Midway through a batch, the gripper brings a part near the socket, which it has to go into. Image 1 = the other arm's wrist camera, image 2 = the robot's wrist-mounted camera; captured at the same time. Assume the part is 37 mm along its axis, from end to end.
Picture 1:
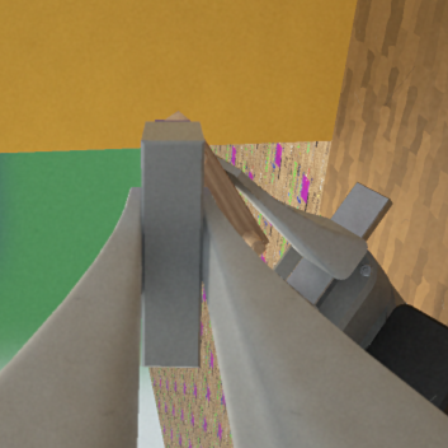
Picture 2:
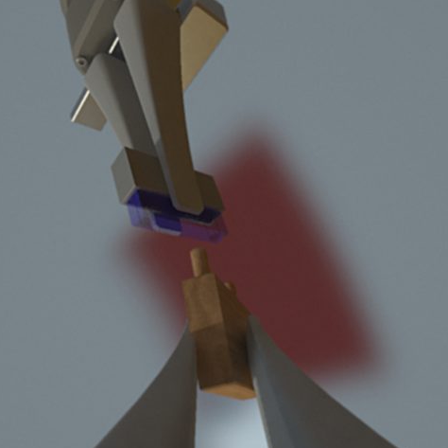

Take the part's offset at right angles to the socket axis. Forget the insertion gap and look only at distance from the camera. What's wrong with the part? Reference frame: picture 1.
Too far from the camera.
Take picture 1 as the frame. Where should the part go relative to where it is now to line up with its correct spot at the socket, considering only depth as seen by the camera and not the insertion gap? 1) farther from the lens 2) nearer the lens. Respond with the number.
2
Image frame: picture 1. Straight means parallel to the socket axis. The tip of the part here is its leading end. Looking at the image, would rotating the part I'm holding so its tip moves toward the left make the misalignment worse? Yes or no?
No
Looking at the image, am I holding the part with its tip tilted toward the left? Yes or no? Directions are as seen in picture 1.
No
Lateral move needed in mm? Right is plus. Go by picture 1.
-14.0 mm
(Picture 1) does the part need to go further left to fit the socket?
yes
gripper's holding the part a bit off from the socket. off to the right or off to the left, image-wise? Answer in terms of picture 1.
to the right
